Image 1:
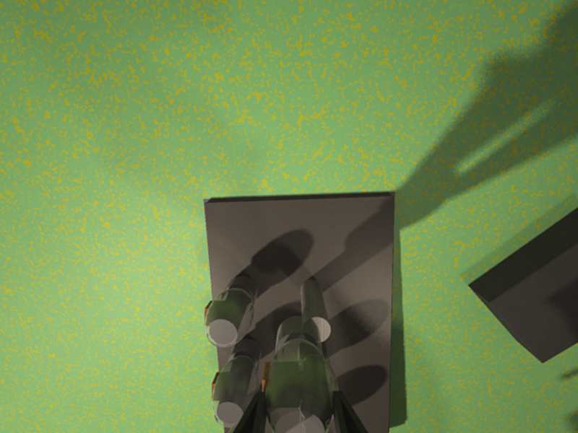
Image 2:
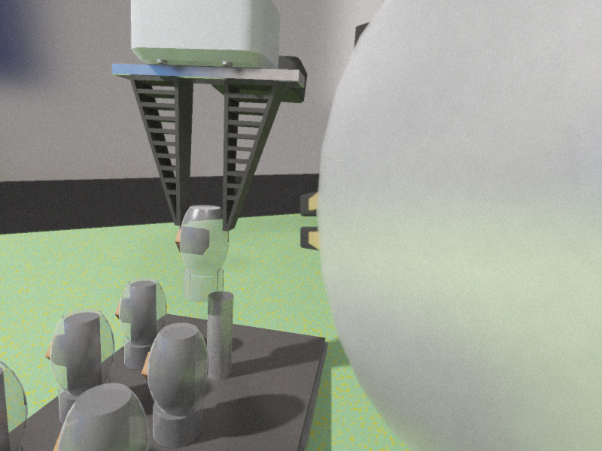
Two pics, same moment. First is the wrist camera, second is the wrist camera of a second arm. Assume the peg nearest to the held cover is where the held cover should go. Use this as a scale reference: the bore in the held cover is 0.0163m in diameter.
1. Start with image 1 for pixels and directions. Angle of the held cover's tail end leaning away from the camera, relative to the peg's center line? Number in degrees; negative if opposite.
0
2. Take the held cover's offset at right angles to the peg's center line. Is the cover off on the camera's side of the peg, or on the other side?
the other side
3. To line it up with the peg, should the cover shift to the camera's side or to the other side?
the camera's side
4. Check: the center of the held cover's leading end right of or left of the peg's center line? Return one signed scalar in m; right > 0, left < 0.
-0.0099
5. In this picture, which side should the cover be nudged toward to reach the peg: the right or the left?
It should be nudged toward the right.
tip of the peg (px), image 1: (316,330)
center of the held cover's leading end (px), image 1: (298,335)
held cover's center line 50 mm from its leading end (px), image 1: (299,424)
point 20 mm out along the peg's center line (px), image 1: (320,355)
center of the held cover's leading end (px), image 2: (203,294)
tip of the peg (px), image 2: (221,295)
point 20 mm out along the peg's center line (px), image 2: (222,263)
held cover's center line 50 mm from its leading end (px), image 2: (205,212)
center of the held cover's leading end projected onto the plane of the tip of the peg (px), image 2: (203,295)
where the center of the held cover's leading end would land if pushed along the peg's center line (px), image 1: (298,335)
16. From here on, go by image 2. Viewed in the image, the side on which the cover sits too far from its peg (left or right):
Left
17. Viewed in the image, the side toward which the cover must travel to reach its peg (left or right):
Right
